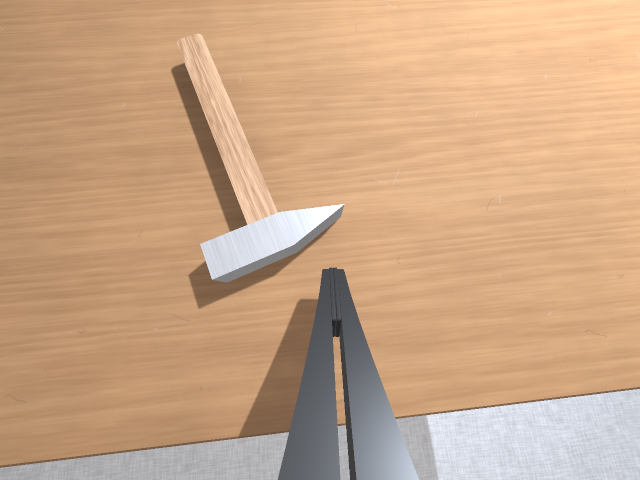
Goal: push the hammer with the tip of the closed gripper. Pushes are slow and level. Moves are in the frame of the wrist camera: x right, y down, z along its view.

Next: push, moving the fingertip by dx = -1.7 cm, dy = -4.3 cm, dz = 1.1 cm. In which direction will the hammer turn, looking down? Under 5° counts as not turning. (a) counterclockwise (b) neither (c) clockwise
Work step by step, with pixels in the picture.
The push goes from [332, 276] to [306, 209].
In the picture, it goes mostly up.
The center of mass is at [262, 227]. Projected to the push's height, it's at [260, 223].
The push's line passes right of the center of mass.
Pushing up, right of the center of mass, turns it counterclockwise.
Answer: a

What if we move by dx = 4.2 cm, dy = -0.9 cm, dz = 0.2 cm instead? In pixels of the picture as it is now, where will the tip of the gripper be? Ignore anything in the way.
[397, 261]

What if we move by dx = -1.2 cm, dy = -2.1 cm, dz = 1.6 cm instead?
[313, 242]
